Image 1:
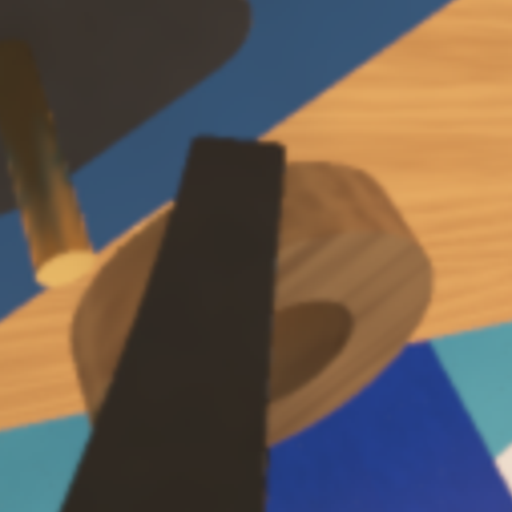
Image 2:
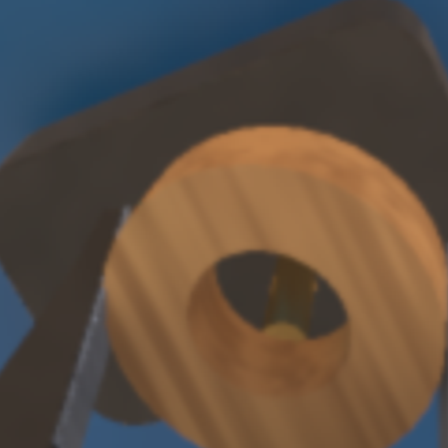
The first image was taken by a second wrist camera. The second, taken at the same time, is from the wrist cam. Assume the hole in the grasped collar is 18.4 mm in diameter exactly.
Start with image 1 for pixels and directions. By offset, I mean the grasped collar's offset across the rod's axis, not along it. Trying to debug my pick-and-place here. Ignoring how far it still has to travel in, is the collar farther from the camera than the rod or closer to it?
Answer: Farther
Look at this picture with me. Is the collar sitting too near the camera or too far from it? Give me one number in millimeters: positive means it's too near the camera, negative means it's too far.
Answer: -1.8 mm
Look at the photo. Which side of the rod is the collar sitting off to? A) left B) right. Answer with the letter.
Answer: B
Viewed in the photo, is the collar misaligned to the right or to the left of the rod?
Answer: Right
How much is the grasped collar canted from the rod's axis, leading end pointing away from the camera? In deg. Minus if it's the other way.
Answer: +7
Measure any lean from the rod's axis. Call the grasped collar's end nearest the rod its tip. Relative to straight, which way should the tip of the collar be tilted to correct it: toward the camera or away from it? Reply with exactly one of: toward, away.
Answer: toward
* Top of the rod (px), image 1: (66, 268)
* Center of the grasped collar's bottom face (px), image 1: (241, 283)
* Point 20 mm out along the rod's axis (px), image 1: (116, 450)
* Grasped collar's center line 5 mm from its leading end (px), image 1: (258, 322)
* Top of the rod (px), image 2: (283, 343)
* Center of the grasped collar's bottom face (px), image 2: (288, 273)
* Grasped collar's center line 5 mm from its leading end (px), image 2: (277, 300)
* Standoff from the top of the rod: 9.1 mm
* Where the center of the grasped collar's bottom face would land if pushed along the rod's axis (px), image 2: (296, 231)
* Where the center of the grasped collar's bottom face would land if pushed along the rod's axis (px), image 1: (212, 214)
